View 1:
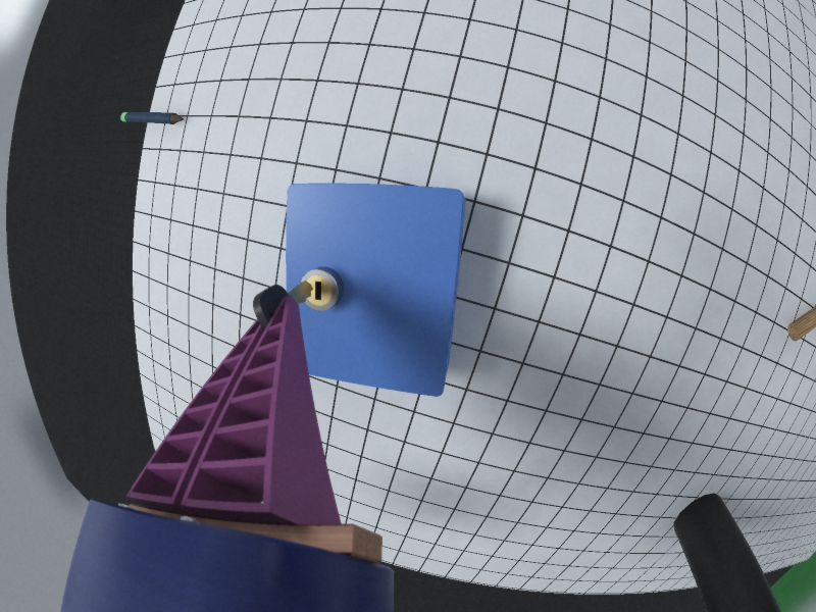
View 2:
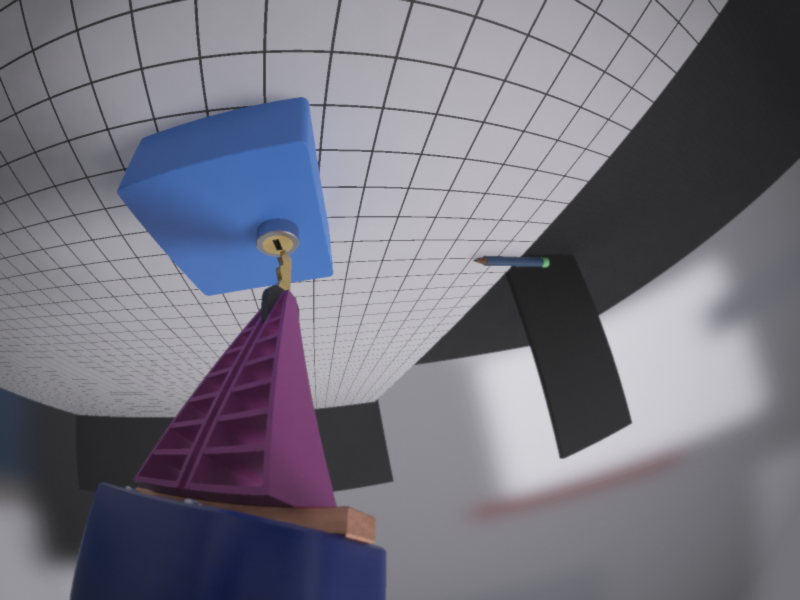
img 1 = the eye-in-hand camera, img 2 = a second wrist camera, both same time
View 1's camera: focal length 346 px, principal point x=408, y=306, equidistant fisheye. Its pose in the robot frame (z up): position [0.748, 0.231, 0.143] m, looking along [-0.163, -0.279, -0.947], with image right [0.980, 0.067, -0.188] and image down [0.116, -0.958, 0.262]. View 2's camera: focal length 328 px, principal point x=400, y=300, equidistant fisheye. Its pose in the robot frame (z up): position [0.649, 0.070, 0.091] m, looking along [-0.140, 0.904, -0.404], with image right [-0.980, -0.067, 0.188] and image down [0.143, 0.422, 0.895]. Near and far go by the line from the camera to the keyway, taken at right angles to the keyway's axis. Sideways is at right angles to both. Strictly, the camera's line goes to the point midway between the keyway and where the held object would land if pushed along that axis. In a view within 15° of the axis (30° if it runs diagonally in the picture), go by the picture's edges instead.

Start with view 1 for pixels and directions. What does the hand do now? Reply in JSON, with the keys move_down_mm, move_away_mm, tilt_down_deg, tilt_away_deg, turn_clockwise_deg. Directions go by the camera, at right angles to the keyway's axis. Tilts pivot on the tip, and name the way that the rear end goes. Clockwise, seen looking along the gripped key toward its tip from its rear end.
{"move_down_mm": 2.9, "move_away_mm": -1.4, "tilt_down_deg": -6, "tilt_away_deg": 0, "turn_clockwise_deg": 26}
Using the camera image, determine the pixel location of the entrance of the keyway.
x=318, y=290
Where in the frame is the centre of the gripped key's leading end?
x=309, y=287
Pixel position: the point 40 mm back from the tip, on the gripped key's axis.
x=266, y=321
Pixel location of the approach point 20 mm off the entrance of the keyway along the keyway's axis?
x=297, y=301
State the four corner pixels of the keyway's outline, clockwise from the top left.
x=315, y=280, x=321, y=281, x=321, y=300, x=315, y=299
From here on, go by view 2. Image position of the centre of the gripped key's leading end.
x=284, y=252
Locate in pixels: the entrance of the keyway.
x=277, y=244
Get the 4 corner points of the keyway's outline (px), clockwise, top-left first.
x=271, y=239, x=278, y=238, x=283, y=249, x=276, y=250
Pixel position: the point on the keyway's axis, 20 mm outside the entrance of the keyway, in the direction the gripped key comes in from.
x=277, y=282
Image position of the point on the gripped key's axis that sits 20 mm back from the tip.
x=281, y=288
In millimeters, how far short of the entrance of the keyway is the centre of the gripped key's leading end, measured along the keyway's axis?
3.3 mm
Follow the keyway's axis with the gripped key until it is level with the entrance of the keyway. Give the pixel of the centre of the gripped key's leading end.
x=284, y=246
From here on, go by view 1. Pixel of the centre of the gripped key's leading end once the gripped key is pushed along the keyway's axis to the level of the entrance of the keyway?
x=313, y=286
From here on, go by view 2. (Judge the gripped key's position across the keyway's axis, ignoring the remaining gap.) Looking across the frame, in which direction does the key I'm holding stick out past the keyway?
To the right.
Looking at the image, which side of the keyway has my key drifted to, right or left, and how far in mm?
Right, 3.0 mm
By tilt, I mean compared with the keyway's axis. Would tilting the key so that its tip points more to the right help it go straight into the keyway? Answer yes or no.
no
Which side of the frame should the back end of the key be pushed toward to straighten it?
Right
